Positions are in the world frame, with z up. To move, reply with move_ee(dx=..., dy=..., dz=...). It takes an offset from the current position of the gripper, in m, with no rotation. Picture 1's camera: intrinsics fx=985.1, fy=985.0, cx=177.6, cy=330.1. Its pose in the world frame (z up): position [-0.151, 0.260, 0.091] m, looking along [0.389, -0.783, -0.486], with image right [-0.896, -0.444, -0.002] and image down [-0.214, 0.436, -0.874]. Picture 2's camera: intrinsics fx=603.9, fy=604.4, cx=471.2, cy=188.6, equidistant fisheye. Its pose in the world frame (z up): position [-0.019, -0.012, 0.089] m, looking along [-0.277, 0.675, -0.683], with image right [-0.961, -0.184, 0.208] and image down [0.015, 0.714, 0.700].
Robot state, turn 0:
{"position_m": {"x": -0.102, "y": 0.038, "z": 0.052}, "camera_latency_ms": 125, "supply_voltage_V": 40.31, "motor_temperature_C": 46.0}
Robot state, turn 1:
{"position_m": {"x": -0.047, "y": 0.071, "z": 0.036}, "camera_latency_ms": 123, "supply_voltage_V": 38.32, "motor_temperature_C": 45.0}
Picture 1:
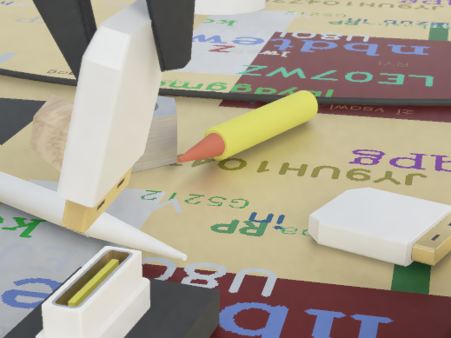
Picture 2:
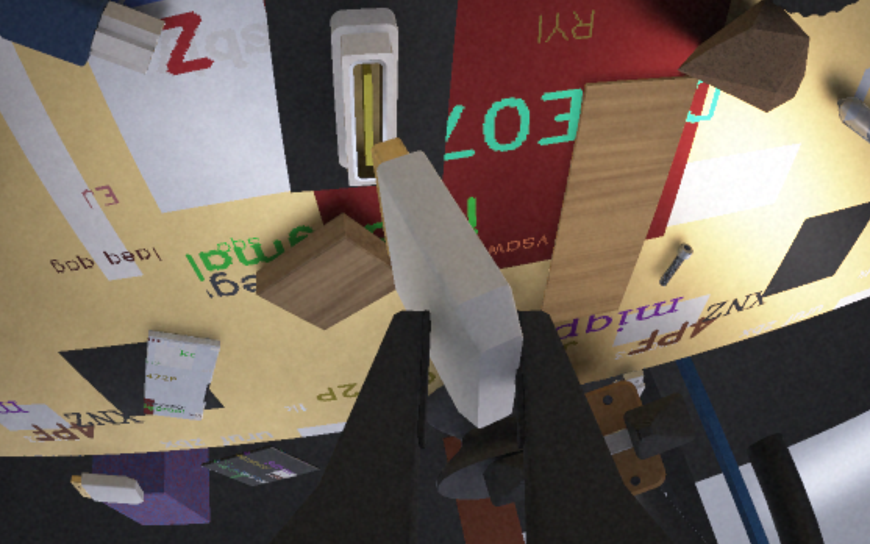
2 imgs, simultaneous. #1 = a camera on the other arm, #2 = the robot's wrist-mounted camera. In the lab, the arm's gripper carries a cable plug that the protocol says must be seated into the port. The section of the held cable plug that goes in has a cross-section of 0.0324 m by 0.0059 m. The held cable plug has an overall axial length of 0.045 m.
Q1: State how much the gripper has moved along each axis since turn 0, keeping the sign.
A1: {"x": 0.055, "y": 0.033, "z": -0.016}

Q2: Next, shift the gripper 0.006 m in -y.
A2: move_ee(dx=0.000, dy=-0.006, dz=0.000)

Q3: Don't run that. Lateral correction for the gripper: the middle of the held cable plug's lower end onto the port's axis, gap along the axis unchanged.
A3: move_ee(dx=0.003, dy=-0.003, dz=0.000)
